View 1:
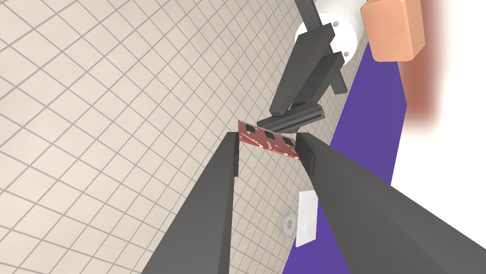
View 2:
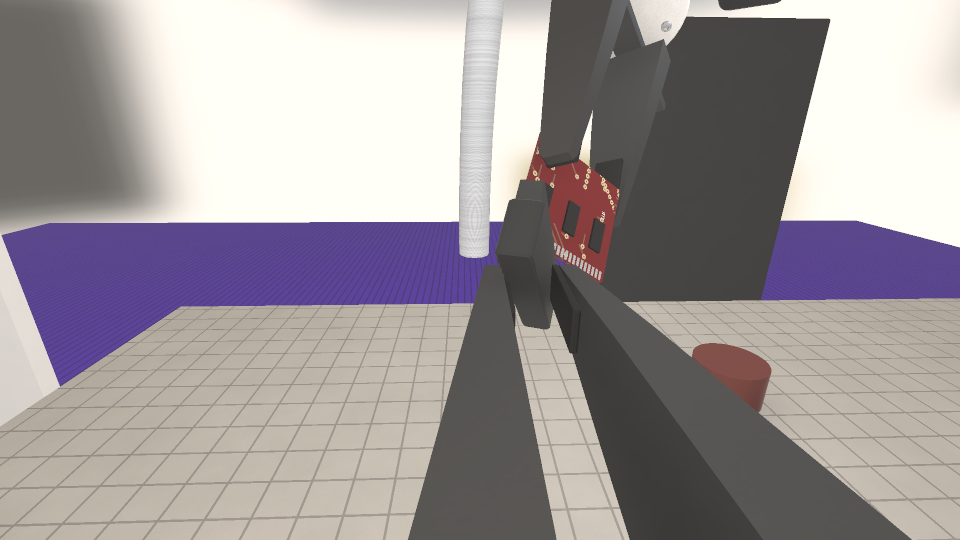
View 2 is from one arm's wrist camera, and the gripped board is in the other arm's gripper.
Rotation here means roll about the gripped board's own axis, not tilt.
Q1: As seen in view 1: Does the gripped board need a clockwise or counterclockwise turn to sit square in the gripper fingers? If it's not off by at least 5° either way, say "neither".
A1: Counterclockwise
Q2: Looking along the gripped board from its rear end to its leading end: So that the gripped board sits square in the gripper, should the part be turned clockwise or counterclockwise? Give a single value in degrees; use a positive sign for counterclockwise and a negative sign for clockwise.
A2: +19
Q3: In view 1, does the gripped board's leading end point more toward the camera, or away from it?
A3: Away
